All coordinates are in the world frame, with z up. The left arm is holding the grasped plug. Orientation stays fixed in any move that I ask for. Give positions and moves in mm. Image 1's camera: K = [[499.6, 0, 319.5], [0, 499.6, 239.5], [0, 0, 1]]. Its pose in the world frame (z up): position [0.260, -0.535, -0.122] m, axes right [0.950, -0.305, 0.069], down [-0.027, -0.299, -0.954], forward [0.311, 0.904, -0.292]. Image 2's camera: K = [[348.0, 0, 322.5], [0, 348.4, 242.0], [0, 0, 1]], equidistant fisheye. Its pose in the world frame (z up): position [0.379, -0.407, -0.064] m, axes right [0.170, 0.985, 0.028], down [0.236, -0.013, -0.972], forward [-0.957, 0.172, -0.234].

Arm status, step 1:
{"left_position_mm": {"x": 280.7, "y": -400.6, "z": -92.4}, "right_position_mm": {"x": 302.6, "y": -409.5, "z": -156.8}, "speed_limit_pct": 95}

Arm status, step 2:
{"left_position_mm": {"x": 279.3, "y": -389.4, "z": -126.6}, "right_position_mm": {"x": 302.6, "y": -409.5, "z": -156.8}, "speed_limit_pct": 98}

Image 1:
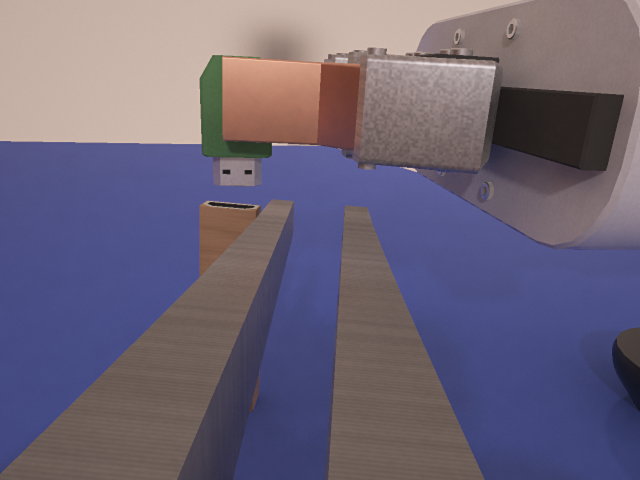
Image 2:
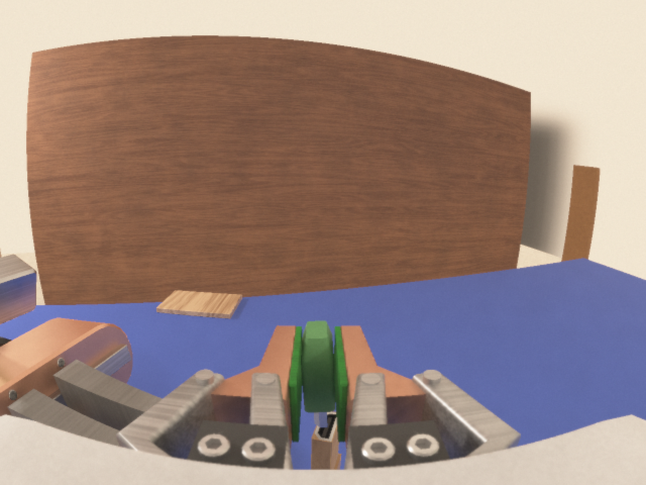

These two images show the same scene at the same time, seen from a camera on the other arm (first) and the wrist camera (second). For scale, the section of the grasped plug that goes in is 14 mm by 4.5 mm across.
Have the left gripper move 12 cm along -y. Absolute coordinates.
{"x": 279.3, "y": -509.4, "z": -126.6}
